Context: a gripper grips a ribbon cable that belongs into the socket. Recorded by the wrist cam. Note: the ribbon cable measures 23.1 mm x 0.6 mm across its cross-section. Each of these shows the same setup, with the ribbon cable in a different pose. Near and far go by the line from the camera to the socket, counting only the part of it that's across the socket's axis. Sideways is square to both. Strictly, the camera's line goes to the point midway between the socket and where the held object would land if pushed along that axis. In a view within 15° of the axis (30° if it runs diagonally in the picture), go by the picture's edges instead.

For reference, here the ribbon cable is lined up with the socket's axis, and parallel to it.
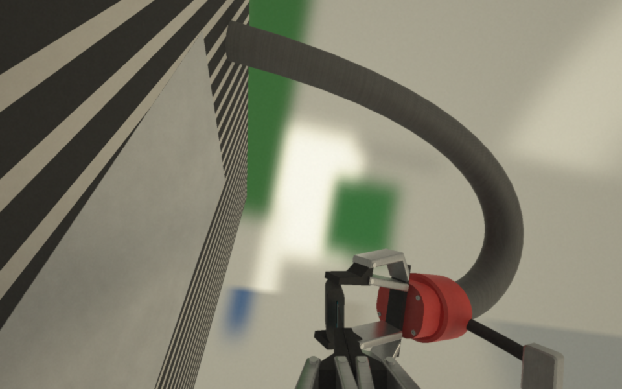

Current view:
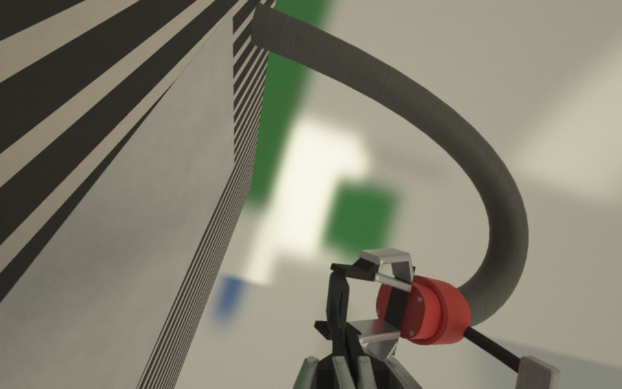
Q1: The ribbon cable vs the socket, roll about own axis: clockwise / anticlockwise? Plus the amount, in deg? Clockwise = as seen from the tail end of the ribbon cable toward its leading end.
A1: Anticlockwise, 12 degrees
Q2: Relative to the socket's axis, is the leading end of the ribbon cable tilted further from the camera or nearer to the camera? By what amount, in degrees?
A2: Further, 1 degree
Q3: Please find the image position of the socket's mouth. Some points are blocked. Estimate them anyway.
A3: (340,306)
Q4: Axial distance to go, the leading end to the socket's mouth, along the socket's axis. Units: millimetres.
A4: 1 mm

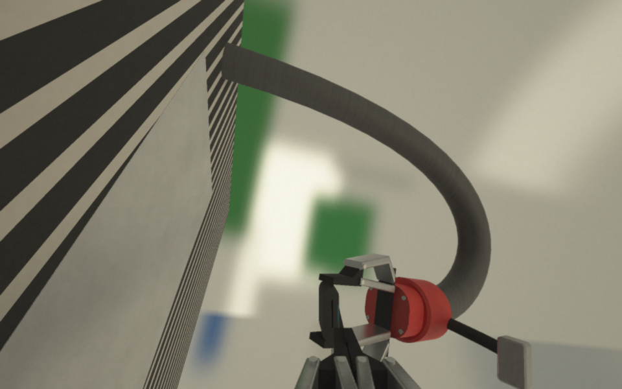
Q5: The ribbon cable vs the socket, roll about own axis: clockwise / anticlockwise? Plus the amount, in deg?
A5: 0 degrees
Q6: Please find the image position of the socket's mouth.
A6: (332,313)
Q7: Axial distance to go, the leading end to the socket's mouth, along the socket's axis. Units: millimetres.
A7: 13 mm

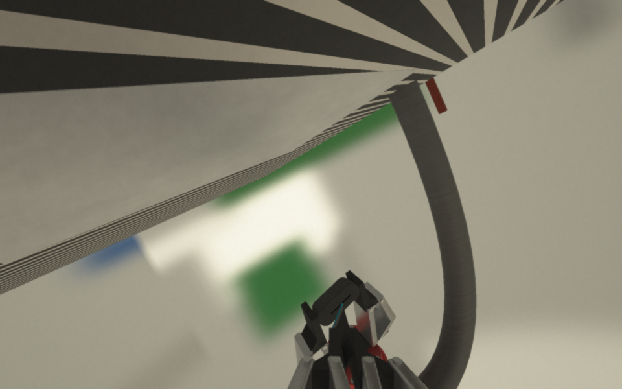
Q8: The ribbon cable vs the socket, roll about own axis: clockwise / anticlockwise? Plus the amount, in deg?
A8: Anticlockwise, 28 degrees
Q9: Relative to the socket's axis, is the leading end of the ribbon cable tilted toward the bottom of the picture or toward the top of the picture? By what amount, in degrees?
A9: Up, 8 degrees
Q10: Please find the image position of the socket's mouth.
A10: (340,304)
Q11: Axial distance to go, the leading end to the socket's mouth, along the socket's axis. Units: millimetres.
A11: 12 mm

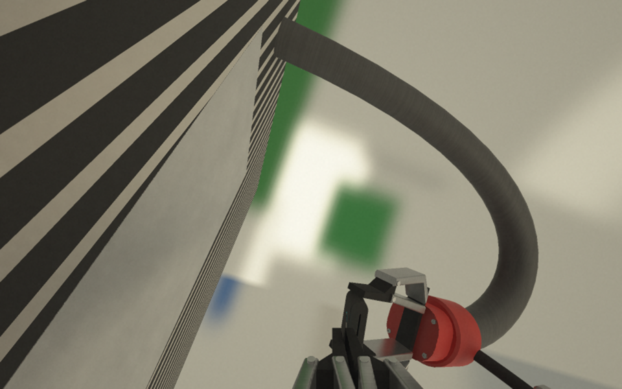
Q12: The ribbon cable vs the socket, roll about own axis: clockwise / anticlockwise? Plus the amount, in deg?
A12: Anticlockwise, 7 degrees
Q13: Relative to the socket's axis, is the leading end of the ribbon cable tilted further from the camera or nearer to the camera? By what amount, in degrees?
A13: Further, 16 degrees
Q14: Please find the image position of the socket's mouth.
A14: (358,328)
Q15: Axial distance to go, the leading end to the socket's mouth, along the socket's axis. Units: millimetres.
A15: 3 mm

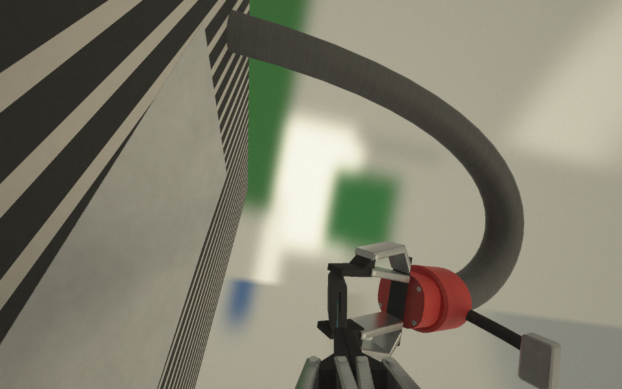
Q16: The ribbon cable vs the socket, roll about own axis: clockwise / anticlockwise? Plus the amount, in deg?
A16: 0 degrees
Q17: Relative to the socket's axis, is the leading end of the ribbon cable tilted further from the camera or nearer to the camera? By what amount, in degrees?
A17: 0 degrees
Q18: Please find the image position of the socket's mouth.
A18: (339,306)
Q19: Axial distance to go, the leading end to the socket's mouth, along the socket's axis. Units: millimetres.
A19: 5 mm

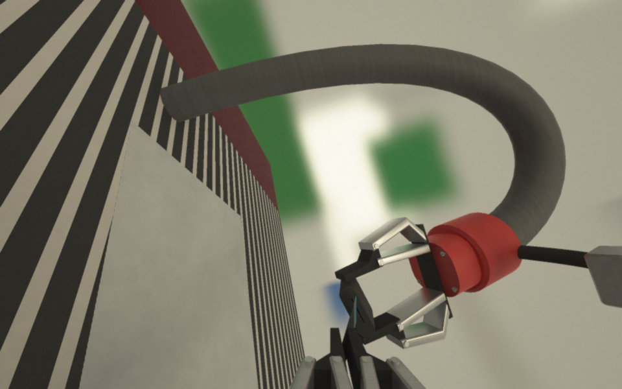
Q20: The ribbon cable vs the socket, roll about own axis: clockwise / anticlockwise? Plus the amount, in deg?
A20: Clockwise, 28 degrees
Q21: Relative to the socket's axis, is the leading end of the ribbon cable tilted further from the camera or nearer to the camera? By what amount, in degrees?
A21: Nearer, 6 degrees
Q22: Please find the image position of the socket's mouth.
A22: (357,310)
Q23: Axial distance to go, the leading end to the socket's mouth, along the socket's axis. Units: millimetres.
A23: 3 mm

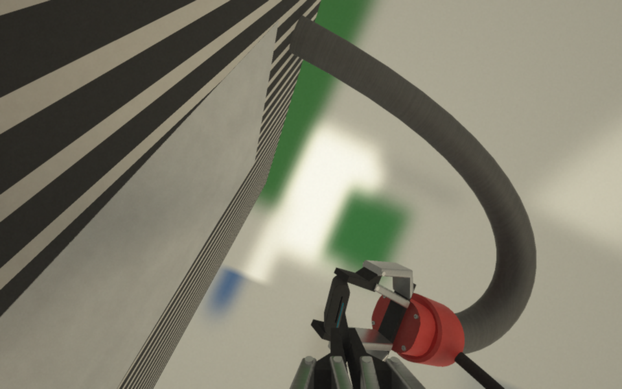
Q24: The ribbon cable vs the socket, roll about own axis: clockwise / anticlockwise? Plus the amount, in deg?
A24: 0 degrees
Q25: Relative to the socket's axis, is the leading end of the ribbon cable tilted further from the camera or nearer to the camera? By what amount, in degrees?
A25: 0 degrees
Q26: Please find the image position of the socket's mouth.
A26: (338,309)
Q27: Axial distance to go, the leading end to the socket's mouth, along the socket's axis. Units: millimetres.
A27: 12 mm
